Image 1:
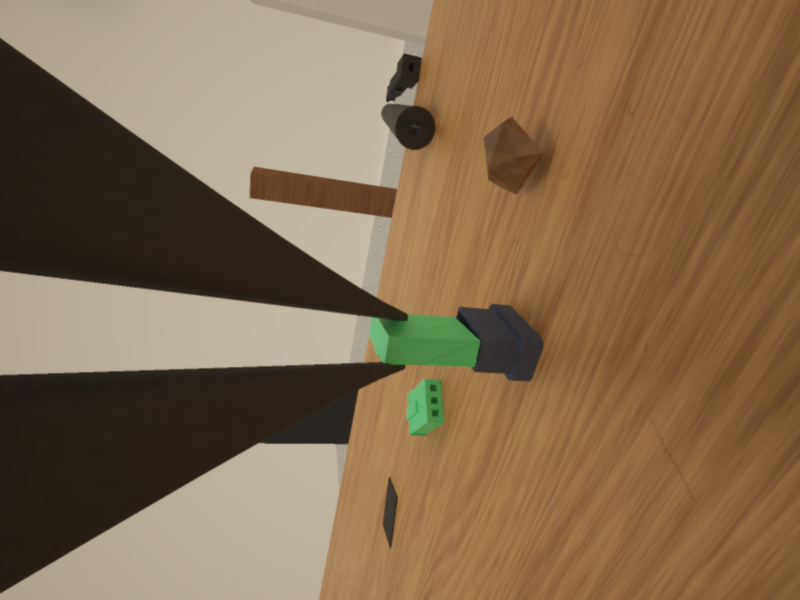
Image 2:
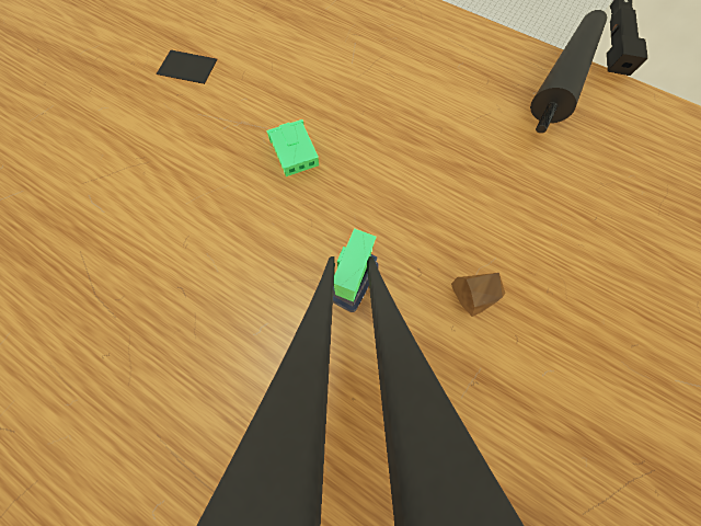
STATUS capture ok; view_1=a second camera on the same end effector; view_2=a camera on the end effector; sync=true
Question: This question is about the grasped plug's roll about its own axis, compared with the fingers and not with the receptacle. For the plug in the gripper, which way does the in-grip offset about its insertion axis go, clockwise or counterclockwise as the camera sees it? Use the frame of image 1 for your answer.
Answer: clockwise
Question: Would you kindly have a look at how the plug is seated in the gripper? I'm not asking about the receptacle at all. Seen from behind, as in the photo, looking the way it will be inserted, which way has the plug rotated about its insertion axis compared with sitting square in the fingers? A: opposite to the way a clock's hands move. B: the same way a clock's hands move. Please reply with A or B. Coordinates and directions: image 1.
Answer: B
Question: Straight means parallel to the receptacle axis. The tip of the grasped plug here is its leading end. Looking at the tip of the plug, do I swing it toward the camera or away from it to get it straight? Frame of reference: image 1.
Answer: Toward
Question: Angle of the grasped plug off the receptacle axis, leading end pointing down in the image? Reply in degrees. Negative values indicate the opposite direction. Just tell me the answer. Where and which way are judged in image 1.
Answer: -1.0
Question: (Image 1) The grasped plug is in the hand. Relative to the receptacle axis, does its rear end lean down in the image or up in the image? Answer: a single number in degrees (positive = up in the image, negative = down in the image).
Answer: -1.0
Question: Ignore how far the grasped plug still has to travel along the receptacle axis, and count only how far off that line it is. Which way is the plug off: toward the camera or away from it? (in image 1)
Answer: Toward the camera, 2.3 mm.
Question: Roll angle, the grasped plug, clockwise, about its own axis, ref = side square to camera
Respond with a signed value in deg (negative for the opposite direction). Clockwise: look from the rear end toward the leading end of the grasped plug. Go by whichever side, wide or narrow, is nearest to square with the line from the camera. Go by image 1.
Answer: 21.4
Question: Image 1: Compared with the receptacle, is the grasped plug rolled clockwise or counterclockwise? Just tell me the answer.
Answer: Counterclockwise
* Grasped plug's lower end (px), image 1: [464, 340]
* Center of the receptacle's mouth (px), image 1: [465, 337]
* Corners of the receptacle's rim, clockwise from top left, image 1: [458, 310], [480, 341], [473, 367], [452, 333]
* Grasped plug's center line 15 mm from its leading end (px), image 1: [420, 338]
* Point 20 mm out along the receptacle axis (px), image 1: [406, 333]
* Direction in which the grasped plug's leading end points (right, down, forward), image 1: [0.95, 0.07, 0.29]
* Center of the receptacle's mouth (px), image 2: [355, 272]
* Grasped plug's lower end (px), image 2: [352, 277]
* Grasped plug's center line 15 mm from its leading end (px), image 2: [353, 268]
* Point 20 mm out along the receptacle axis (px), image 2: [357, 258]
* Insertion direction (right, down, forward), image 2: [-0.02, 0.34, 0.94]
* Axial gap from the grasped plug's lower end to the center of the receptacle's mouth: 1.3 mm
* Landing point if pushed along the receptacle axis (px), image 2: [352, 277]
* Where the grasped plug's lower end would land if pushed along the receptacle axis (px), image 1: [468, 340]
